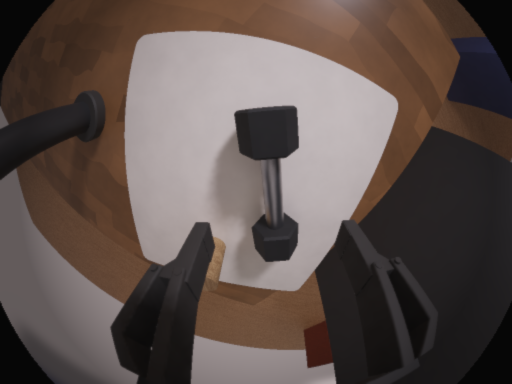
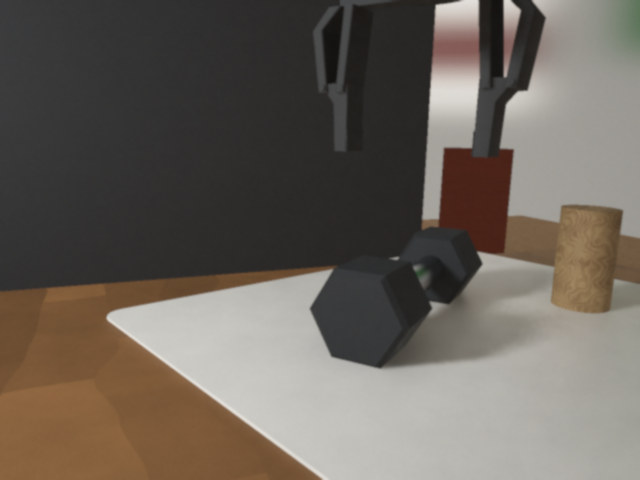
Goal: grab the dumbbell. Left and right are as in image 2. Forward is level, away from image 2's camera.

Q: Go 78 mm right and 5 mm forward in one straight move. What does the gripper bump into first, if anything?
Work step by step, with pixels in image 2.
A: Path of the gripper's tip: (411, 153) to (521, 156)
Height above the table: 125 mm to 125 mm
Nothing is in the way.
Answer: Nothing
